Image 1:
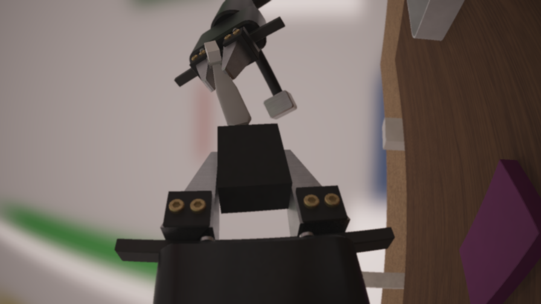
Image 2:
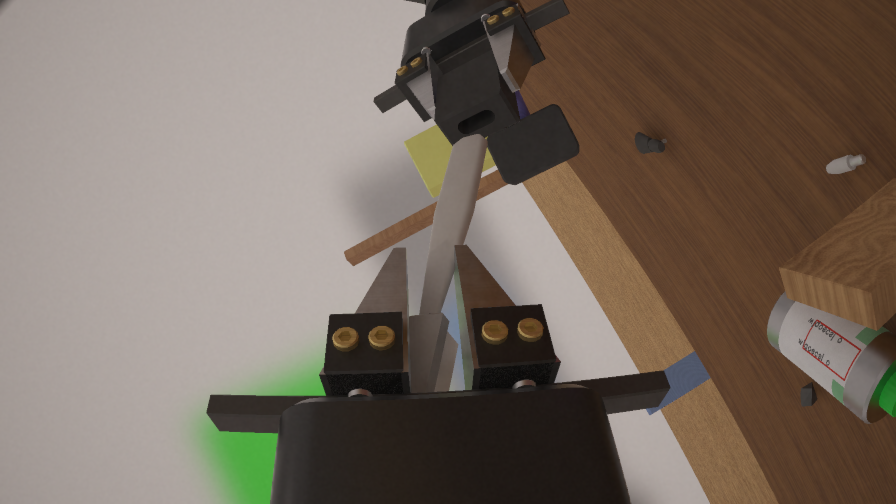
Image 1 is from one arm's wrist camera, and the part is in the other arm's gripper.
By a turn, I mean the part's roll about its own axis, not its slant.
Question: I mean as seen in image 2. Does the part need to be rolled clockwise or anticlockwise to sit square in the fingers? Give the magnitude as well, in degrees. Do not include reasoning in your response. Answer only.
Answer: 27° clockwise
